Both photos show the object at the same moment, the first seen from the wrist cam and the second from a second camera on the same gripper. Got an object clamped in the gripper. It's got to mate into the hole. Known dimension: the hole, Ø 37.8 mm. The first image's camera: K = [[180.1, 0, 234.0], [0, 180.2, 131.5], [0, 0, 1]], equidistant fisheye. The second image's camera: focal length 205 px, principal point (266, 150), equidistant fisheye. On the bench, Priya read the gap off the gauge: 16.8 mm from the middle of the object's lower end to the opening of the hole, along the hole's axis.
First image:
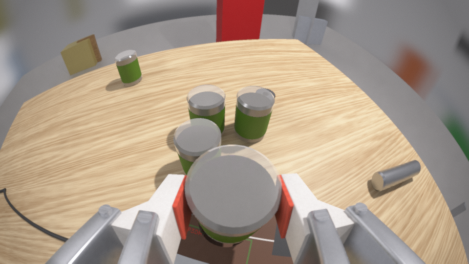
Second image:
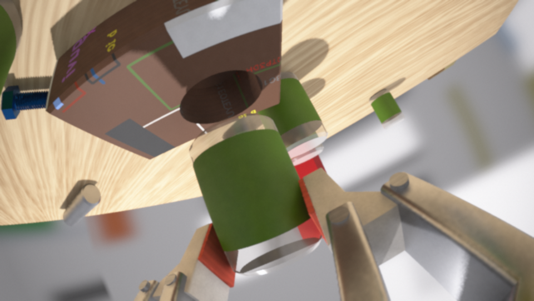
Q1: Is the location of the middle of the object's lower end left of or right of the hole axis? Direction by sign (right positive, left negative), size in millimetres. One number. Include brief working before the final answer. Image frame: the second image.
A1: Leading end at (230, 136), hole at (222, 100)
Gap along the axis ≈ 16.8 mm
Pushed straight in, it lands at (218, 102)
Its miss has a component of 4.4 px left
Scale that way ≈ 2.31 px/mm
Offset = 4.4 / 2.31 = 1.9 mm
=> -1.9
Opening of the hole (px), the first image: (225, 220)
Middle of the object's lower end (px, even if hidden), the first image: (229, 215)
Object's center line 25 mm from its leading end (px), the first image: (231, 203)
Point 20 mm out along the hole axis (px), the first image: (226, 213)
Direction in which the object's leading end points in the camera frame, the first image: [-0.06, 0.64, 0.77]
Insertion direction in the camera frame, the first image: [-0.06, 0.65, 0.76]
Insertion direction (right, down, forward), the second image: [-0.39, -0.89, 0.24]
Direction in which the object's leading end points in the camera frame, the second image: [-0.38, -0.89, 0.25]
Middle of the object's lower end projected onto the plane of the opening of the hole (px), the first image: (228, 220)
